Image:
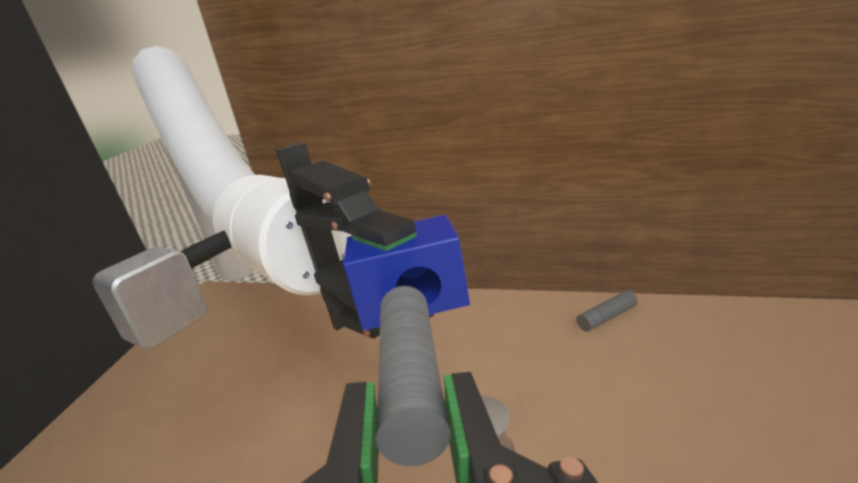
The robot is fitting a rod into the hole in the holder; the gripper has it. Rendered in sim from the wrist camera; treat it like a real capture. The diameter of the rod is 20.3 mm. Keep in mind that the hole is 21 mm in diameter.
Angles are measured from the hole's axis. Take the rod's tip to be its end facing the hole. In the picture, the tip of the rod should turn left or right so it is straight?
left
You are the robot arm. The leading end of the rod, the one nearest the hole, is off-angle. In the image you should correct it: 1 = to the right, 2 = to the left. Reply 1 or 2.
2
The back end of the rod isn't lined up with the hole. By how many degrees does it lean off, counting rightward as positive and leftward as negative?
-2°
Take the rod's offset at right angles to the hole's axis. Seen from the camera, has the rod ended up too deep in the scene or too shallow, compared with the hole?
Too deep
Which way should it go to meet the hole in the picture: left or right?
Right
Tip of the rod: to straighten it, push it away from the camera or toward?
Toward
